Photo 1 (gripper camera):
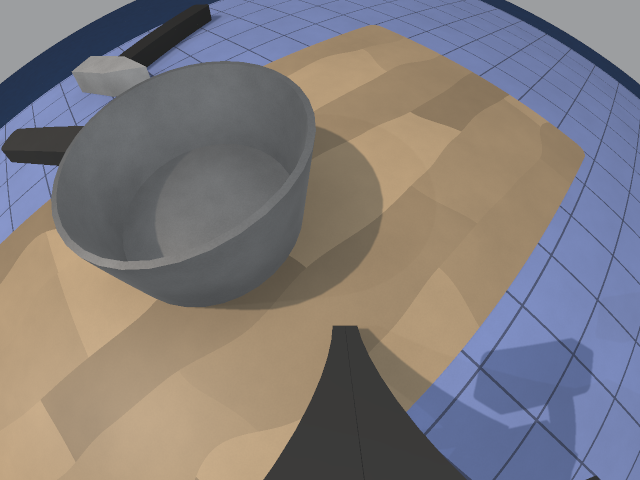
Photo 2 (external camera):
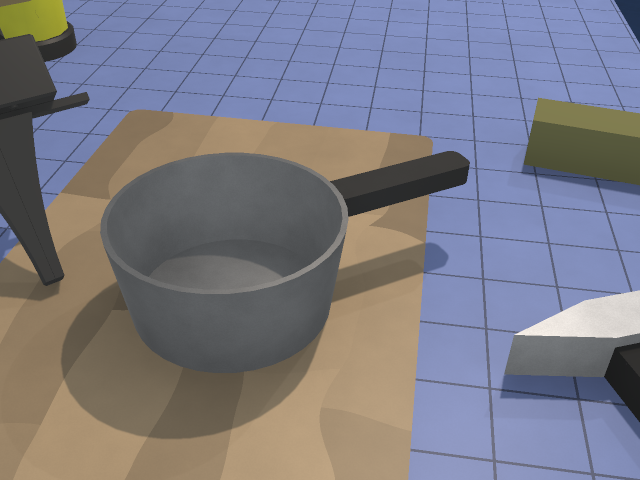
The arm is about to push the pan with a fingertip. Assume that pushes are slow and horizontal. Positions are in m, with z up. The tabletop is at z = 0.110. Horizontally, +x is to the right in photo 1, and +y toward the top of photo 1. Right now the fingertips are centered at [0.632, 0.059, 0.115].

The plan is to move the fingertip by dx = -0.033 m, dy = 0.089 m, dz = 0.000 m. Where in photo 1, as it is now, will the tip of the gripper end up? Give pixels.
[285, 190]

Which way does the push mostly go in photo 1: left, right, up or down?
up

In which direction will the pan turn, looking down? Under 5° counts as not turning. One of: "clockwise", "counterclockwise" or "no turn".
counterclockwise

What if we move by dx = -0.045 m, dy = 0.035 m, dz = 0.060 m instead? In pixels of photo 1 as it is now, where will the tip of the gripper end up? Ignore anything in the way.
[230, 204]

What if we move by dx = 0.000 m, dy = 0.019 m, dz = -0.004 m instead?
[342, 303]

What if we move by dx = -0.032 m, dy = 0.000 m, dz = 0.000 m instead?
[277, 336]

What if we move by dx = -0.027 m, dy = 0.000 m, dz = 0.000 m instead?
[289, 336]
